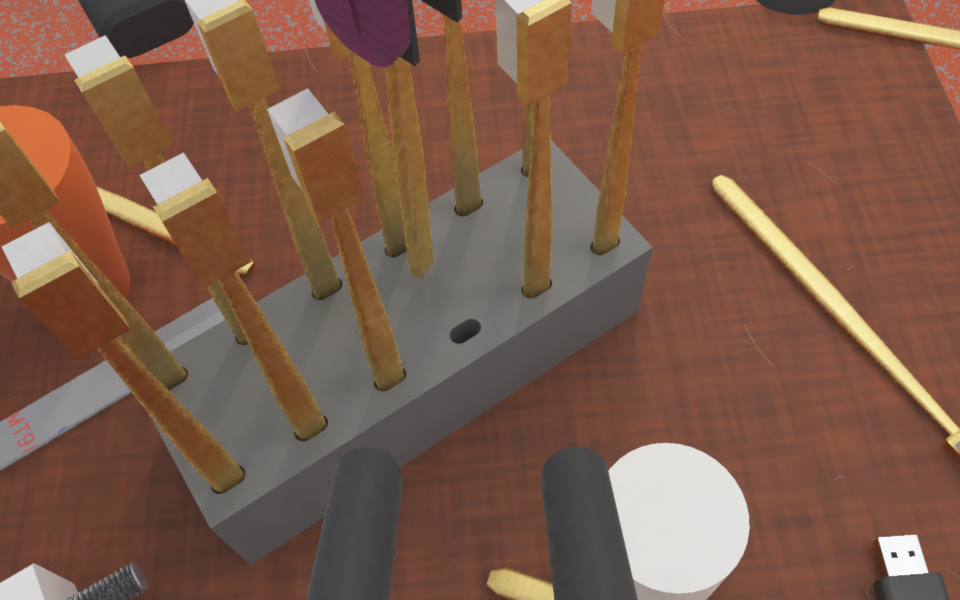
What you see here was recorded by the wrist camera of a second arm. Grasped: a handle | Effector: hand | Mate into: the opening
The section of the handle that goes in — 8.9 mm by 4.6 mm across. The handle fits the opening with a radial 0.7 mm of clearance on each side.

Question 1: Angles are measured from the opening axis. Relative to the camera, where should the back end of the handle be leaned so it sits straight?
Away from the camera
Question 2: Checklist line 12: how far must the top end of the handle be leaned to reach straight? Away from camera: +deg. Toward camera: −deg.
4°
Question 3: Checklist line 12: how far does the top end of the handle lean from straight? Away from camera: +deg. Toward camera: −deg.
-4°
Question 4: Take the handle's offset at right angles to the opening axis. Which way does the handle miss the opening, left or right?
left
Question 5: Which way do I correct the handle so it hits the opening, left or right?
right
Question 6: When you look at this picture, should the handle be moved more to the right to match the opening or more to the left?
right
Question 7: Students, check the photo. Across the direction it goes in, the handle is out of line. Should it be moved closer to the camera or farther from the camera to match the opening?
Closer
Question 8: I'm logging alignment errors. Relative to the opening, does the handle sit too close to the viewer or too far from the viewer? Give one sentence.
It sits too far from the viewer.
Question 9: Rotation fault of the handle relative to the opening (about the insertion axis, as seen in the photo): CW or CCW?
CCW
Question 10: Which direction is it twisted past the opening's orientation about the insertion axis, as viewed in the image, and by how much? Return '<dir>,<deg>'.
counterclockwise,17
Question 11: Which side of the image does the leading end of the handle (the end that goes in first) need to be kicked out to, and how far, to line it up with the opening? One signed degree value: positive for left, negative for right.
-2°
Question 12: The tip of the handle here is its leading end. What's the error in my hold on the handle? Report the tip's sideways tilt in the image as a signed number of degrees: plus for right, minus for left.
-2°
